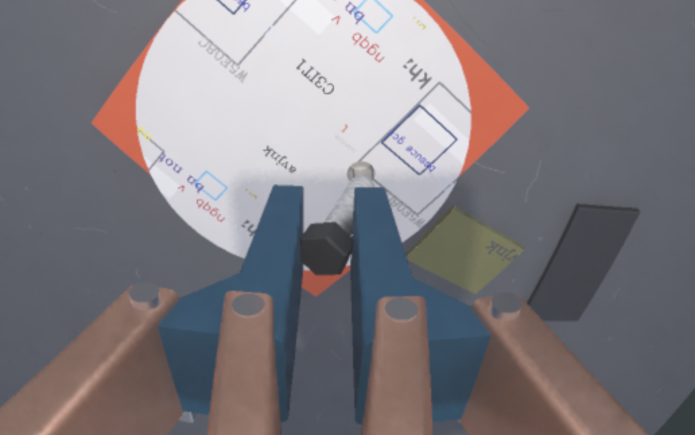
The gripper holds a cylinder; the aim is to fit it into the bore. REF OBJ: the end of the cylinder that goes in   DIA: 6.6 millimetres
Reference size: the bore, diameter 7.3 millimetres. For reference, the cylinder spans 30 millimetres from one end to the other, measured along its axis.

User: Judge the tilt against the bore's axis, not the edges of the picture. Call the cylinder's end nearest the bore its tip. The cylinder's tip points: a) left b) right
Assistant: b
